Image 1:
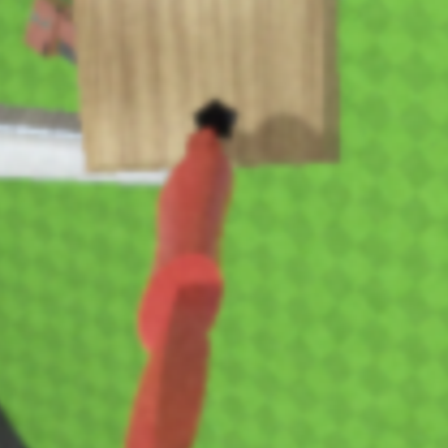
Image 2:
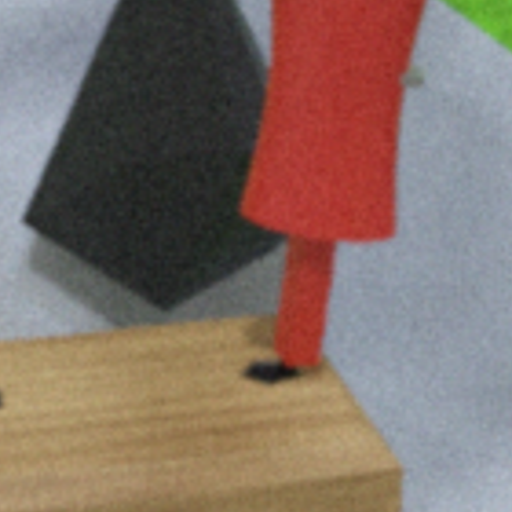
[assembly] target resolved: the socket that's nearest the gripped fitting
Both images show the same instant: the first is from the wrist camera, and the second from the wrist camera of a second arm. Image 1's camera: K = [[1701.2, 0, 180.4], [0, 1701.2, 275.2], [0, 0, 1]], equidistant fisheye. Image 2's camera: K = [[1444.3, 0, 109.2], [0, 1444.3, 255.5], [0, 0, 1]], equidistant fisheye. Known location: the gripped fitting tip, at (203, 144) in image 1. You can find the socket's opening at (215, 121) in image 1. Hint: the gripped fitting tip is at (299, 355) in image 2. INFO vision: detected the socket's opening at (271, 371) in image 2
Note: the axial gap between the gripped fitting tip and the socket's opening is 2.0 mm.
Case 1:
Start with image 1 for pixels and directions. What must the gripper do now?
Swing the gripped fitting's tail end 6 degrees right and 5 degrees toward the camera, pivoting on its tip. Roll it 23 degrees counterclockwise, as seen from its tail end. Shift the gripped fitting 1.8 mm right and 1.9 mm toward the camera. Then slide it straight in.
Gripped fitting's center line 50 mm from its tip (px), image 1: (167, 400)
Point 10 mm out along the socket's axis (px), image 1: (219, 153)
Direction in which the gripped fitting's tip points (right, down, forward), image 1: [0.08, -0.53, 0.84]
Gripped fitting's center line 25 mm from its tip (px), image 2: (337, 77)
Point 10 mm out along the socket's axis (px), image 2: (270, 263)
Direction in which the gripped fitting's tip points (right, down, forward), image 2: [-0.07, 0.90, 0.42]
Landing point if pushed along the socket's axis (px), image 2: (298, 376)
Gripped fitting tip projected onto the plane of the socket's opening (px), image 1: (202, 138)

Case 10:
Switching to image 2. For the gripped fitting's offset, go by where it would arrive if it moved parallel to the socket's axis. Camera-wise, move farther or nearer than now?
Farther
